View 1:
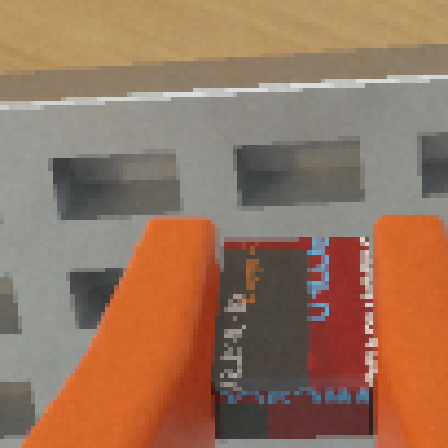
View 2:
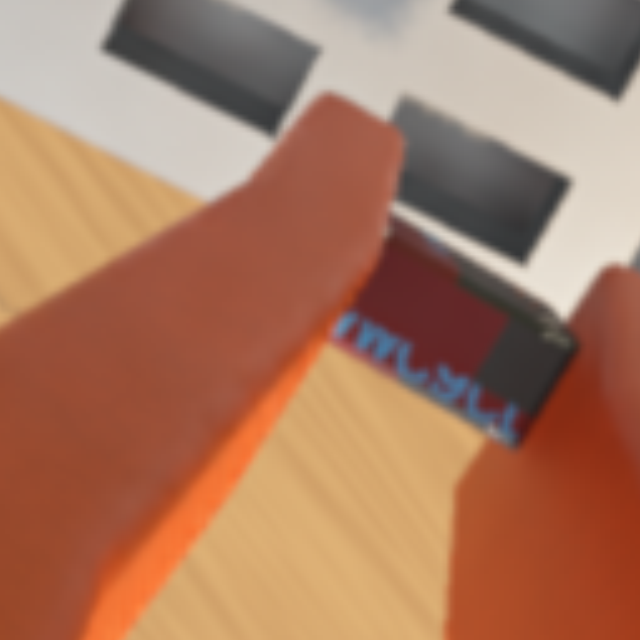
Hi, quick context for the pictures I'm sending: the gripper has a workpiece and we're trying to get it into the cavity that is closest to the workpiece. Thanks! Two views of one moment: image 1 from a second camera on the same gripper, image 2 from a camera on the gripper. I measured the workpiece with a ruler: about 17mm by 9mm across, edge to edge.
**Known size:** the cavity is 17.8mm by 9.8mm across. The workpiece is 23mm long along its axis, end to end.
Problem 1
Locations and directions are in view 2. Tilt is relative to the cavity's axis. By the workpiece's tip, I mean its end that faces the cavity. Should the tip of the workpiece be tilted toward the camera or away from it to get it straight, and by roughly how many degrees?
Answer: Toward the camera, 12°
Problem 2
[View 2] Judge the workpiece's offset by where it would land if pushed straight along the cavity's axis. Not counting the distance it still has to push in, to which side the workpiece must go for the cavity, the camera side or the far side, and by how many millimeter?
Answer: To the camera side, 1.8 mm.
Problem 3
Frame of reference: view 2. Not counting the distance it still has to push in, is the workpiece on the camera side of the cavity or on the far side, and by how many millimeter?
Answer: On the far side, 1.8 mm.
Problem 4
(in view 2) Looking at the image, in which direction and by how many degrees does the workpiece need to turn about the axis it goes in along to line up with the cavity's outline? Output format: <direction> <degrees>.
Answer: counterclockwise 3
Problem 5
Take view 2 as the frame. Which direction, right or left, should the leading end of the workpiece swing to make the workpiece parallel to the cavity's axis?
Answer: right
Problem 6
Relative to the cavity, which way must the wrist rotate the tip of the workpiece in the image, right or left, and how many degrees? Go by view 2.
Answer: Right, 4 degrees
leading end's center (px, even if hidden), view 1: x=297, y=262
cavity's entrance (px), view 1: x=299, y=173
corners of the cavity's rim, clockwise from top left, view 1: x=233, y=146, x=359, y=138, x=364, y=200, x=240, y=209
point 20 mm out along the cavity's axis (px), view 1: x=293, y=244
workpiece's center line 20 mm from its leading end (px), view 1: x=295, y=392
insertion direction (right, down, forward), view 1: [-0.01, -0.31, 0.95]
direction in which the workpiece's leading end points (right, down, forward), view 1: [-0.02, -0.51, 0.86]
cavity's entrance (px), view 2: x=465, y=181
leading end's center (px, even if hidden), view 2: x=431, y=297
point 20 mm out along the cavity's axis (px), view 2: x=458, y=246
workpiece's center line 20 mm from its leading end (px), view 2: x=446, y=335
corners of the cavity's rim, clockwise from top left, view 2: x=403, y=90, x=575, y=180, x=524, y=269, x=354, y=181
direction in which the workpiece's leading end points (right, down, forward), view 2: [-0.10, -0.13, 0.99]
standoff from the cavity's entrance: 28.6 mm
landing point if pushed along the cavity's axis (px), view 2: x=444, y=197
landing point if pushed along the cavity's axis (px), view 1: x=304, y=158
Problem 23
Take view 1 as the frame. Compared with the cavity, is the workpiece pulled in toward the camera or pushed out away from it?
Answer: Pulled in
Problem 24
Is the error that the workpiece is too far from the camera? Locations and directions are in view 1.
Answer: No
